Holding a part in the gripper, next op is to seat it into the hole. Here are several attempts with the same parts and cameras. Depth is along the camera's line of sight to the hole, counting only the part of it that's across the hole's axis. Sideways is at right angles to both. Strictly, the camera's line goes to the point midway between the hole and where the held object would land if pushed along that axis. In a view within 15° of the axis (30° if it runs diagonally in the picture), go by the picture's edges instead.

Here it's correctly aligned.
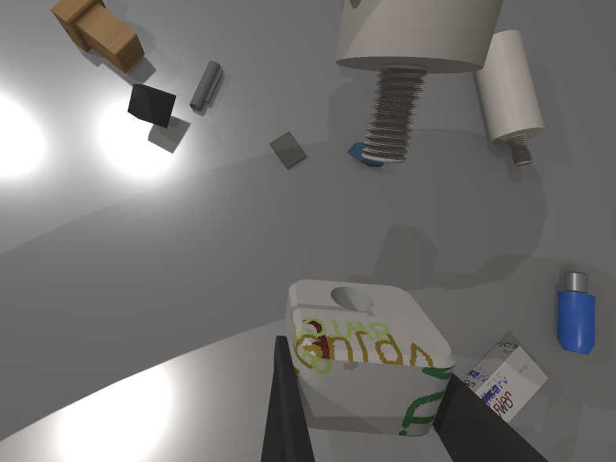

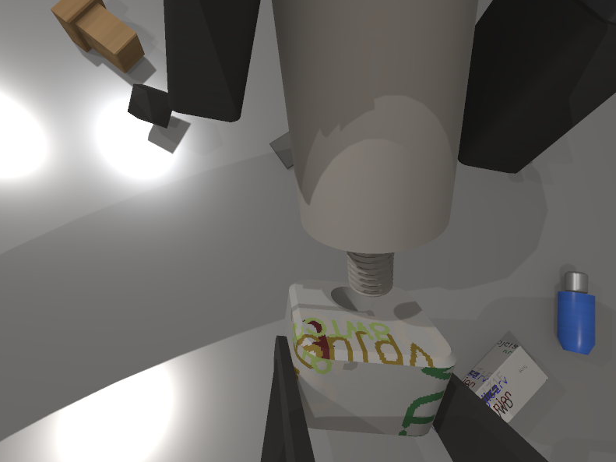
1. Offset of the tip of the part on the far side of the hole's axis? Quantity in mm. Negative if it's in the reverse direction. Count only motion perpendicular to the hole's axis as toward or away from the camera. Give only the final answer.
-8.3
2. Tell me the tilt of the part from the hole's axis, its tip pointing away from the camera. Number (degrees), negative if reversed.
15.0
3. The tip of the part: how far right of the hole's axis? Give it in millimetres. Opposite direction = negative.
3.4
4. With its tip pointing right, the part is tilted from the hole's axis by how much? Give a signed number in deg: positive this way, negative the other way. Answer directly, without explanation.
10.2
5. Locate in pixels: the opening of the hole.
(351, 298)

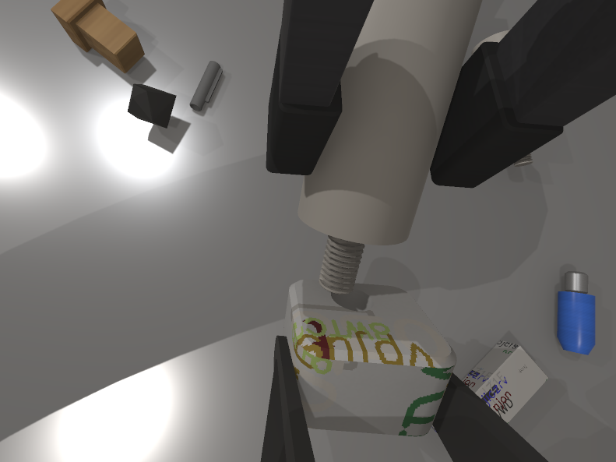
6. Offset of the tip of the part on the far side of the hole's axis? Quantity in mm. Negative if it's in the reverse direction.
2.8
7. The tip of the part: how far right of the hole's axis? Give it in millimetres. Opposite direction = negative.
-4.9
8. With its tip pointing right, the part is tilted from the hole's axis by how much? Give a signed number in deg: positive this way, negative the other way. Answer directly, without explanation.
-1.9
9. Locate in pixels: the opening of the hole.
(351, 298)

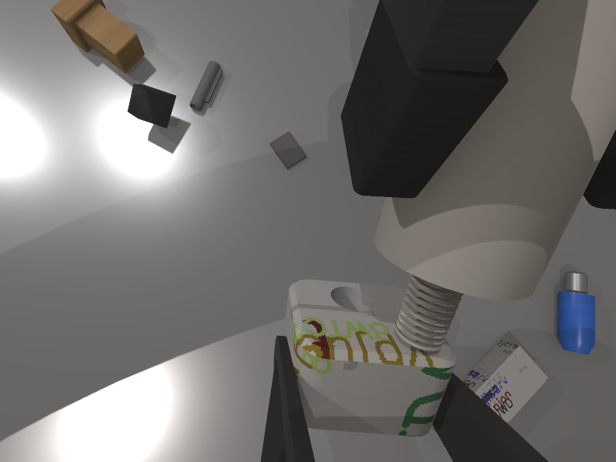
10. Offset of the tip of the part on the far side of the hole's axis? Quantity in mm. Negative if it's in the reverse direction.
-9.6
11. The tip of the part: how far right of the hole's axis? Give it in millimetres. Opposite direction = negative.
16.2
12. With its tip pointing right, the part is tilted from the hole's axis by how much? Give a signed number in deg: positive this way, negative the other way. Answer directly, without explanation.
-2.1
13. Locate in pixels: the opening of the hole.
(351, 298)

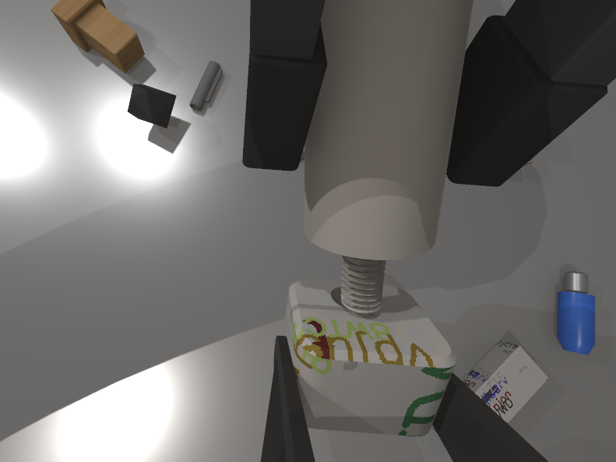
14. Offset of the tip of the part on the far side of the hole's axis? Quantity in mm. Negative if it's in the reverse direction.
-5.3
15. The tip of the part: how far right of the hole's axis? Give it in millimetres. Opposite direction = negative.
2.3
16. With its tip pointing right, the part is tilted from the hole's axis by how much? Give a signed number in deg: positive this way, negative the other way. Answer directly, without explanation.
7.1
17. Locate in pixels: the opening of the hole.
(351, 298)

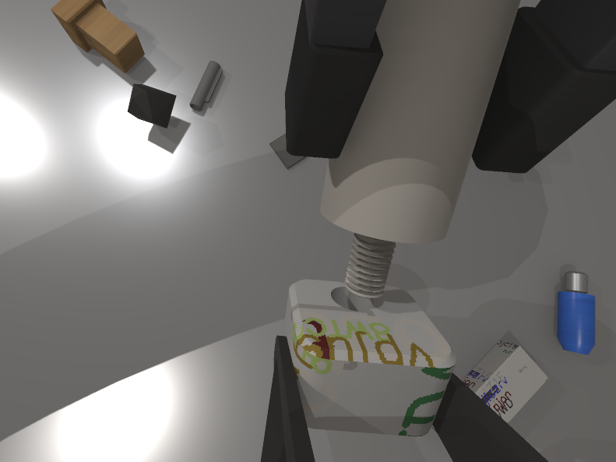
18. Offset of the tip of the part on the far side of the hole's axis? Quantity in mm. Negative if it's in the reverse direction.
-2.0
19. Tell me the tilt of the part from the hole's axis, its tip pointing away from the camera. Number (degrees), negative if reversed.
0.0
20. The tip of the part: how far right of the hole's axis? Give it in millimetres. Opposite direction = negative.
2.2
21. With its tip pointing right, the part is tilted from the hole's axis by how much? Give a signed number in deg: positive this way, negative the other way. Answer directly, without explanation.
0.0
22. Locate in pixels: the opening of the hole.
(351, 298)

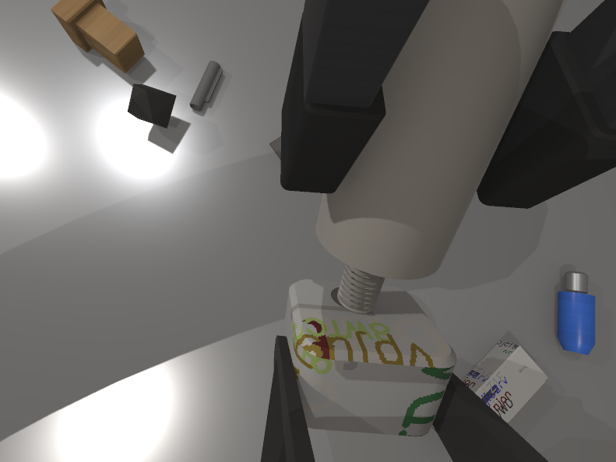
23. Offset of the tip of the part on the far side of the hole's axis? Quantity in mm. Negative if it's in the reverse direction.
-2.0
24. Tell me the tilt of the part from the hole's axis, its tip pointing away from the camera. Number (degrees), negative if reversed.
8.7
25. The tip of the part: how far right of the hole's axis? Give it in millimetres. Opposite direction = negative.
1.0
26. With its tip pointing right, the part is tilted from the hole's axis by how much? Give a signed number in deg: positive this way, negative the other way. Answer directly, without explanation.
-4.0
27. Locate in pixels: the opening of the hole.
(351, 298)

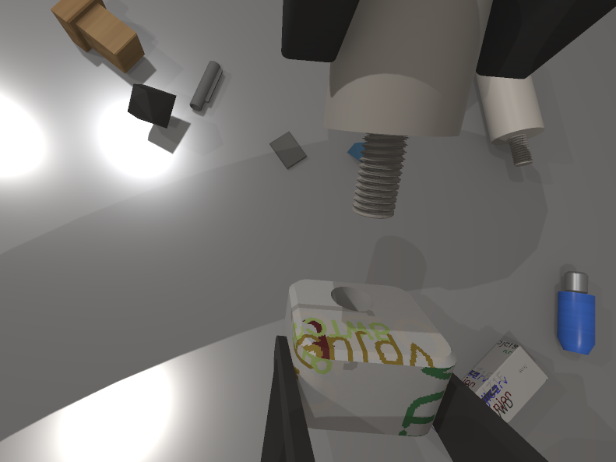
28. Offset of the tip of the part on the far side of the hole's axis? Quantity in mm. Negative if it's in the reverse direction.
0.2
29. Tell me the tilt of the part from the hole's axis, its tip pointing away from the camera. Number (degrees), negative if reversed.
-0.2
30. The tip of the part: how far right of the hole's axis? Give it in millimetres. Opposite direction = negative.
0.3
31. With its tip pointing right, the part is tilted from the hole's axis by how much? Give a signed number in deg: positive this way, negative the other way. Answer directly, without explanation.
2.5
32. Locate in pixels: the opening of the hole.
(351, 298)
